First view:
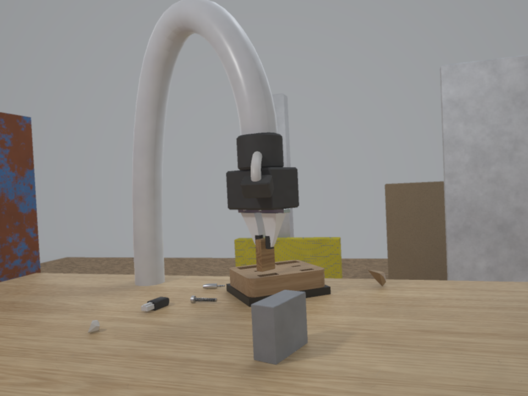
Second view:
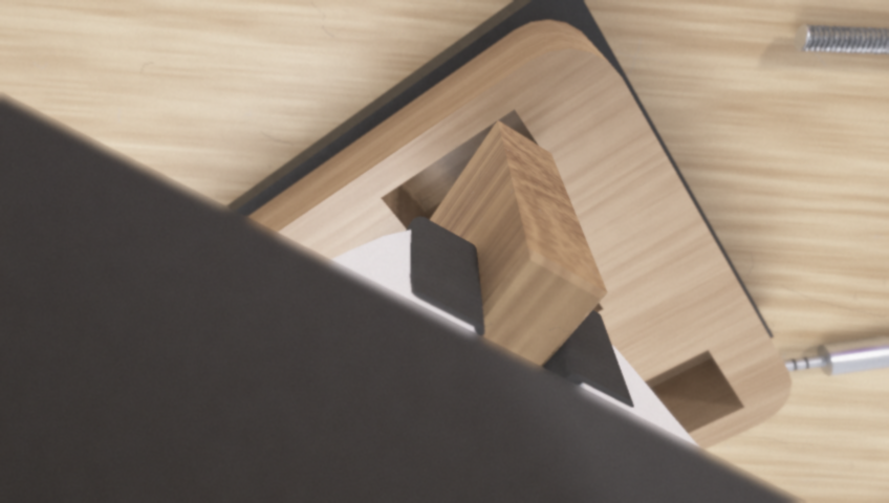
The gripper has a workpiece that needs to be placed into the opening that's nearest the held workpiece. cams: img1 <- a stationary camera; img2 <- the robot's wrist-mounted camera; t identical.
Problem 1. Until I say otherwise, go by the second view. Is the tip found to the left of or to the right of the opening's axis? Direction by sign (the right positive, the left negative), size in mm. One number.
+2.4

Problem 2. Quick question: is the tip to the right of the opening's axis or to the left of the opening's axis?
Right

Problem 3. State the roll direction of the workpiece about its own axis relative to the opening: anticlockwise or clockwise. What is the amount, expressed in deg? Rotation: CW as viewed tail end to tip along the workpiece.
23 deg anticlockwise

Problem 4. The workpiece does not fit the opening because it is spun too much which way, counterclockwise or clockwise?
counterclockwise

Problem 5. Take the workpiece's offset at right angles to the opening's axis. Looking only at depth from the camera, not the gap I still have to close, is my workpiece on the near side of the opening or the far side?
It's on the near side.

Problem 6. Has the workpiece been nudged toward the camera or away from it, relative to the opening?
Toward it
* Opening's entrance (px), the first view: (267, 274)
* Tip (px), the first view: (266, 270)
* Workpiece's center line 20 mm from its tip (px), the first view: (265, 257)
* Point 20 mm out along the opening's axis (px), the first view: (267, 261)
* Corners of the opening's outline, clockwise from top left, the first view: (256, 275), (275, 272), (279, 274), (260, 277)
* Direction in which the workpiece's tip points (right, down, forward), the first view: [0.05, 1.00, 0.03]
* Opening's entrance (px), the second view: (467, 184)
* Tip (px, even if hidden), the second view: (481, 196)
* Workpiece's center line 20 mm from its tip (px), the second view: (487, 247)
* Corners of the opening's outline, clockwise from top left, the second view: (380, 197), (514, 109), (555, 171), (425, 252)
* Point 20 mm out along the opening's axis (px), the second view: (471, 231)
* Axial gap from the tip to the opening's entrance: 7.6 mm
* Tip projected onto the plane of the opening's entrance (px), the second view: (479, 180)
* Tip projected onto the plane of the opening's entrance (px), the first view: (266, 275)

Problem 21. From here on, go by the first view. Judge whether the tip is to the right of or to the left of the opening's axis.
Left

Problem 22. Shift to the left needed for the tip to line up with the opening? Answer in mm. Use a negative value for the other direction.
-2.5
